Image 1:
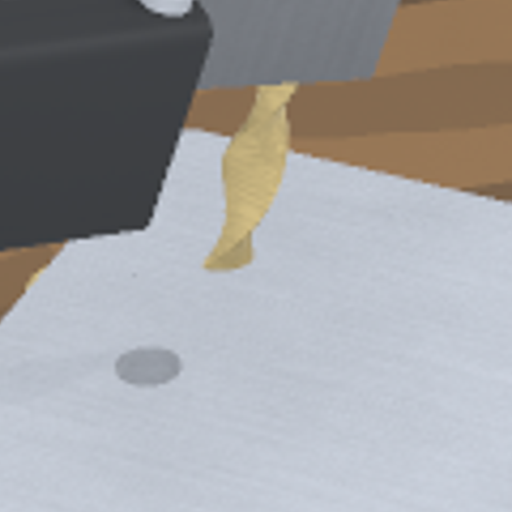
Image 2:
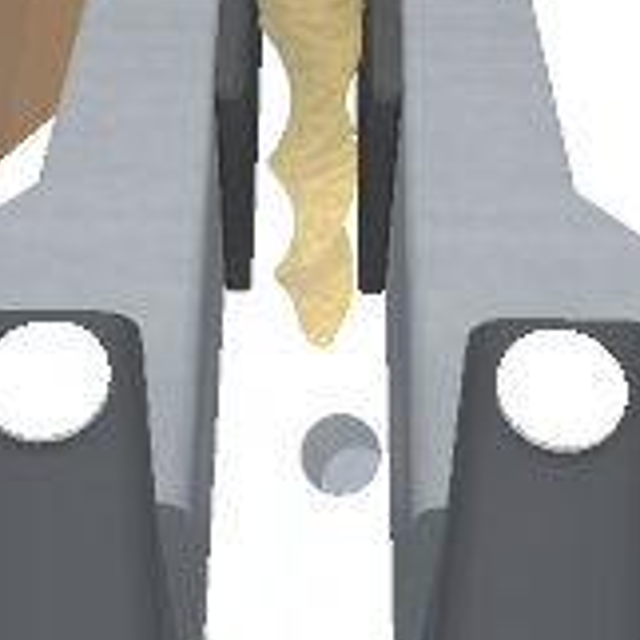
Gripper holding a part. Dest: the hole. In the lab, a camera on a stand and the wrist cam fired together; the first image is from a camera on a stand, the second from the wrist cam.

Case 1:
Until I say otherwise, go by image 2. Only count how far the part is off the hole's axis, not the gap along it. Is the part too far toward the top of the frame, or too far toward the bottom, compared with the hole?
Too far toward the top
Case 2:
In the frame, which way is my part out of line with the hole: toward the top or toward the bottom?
top
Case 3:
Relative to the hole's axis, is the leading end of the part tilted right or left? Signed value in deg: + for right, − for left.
-5
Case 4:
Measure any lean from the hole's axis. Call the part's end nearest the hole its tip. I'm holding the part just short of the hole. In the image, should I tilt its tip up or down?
Up
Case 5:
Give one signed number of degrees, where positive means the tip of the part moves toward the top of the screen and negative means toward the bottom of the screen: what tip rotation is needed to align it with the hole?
13
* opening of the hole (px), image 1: [148, 366]
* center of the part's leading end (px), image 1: [228, 261]
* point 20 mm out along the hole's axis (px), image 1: [136, 177]
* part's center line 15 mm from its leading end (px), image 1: [264, 121]
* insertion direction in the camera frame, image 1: [0.05, 0.86, 0.51]
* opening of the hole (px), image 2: [340, 454]
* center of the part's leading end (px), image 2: [313, 313]
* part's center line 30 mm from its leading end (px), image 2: [311, 60]
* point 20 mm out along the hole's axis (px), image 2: [311, 405]
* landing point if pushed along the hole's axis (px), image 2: [324, 338]
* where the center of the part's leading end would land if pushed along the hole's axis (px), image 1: [231, 334]
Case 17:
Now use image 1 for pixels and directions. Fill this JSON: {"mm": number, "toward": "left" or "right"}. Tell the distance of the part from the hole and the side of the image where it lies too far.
{"mm": 7.5, "toward": "right"}
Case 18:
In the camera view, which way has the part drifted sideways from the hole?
To the right
